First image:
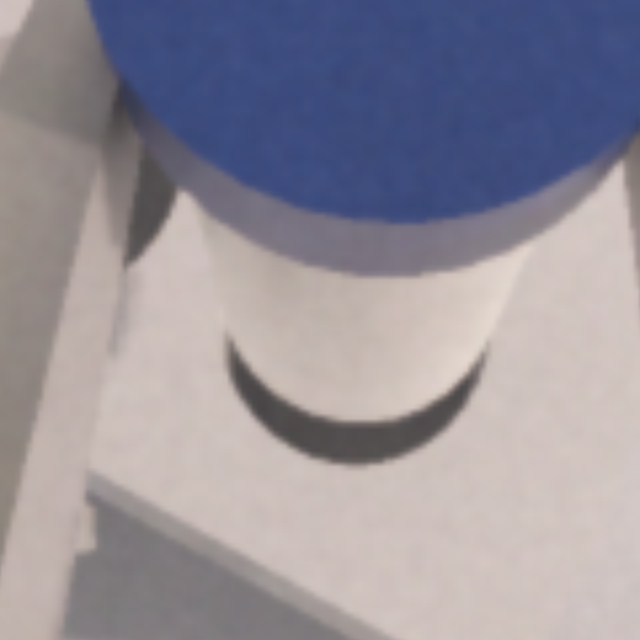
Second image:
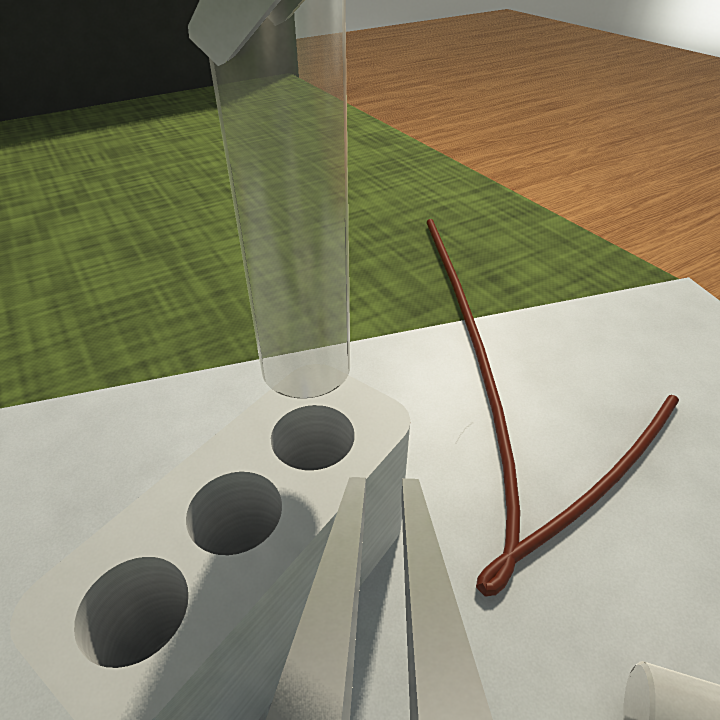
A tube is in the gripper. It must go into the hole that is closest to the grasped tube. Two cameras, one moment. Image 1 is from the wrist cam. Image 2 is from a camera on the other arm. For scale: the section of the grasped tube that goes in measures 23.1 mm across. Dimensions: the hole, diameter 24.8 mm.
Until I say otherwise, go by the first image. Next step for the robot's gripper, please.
It's lined up and straight, so push it straight in.
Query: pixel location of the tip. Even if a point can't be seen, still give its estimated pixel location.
(358, 267)
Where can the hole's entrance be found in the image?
(354, 315)
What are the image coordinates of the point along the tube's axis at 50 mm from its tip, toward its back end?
(369, 143)
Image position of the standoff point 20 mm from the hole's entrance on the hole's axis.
(356, 280)
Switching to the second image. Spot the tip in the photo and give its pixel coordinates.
(306, 369)
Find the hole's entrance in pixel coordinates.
(312, 435)
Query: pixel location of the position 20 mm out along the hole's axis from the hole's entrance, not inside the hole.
(308, 388)
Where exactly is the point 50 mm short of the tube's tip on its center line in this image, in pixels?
(290, 186)
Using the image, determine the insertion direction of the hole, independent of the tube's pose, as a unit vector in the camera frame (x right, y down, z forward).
[0.01, 0.74, 0.67]
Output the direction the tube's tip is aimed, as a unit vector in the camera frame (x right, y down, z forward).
[0.00, 0.74, 0.67]
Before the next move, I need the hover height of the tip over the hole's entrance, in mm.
27 mm
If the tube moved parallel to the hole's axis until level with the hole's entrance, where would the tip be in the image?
(313, 435)
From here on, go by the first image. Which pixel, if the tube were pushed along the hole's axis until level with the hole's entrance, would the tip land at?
(355, 316)
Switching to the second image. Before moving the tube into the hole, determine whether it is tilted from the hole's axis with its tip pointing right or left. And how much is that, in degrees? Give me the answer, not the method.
0 degrees
